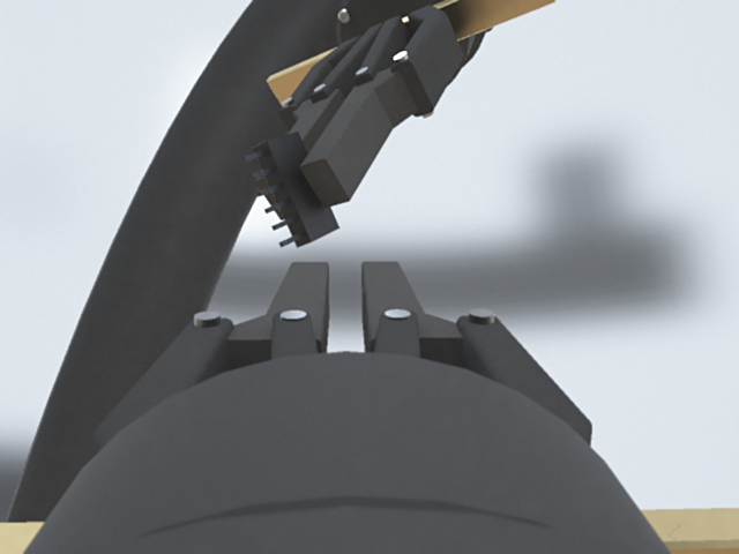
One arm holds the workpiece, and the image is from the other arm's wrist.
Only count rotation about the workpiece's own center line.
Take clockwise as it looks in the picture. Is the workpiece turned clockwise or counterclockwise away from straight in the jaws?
Counterclockwise
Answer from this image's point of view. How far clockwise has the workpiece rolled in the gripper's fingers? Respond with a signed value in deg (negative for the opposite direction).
-6
